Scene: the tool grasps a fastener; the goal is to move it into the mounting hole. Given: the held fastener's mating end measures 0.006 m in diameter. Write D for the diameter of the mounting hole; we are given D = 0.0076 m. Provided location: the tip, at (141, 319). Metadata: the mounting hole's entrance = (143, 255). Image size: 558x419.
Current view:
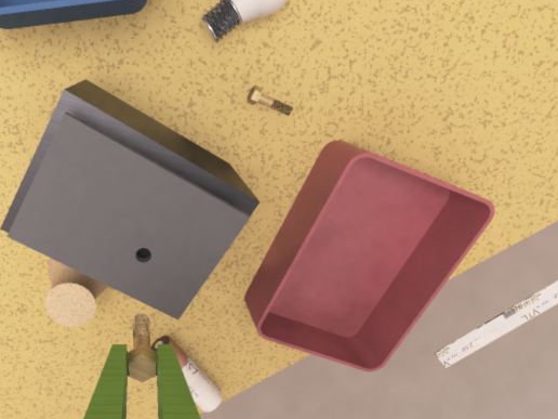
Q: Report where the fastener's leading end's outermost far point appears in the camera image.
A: (141, 326)
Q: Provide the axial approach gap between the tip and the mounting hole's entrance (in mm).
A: 53.9 mm
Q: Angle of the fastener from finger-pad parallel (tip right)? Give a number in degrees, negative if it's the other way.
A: -1
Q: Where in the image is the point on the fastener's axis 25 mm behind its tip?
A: (142, 364)
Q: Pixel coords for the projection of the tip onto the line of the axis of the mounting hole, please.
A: (143, 317)
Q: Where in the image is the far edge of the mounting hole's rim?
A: (143, 262)
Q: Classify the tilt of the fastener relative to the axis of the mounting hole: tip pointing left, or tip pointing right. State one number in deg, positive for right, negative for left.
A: -1
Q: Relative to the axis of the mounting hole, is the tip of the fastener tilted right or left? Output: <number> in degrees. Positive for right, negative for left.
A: -1
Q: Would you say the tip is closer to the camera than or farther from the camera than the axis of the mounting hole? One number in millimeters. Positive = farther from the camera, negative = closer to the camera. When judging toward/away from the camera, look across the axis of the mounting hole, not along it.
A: 1.0
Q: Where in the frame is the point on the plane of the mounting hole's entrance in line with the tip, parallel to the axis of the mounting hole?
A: (141, 257)
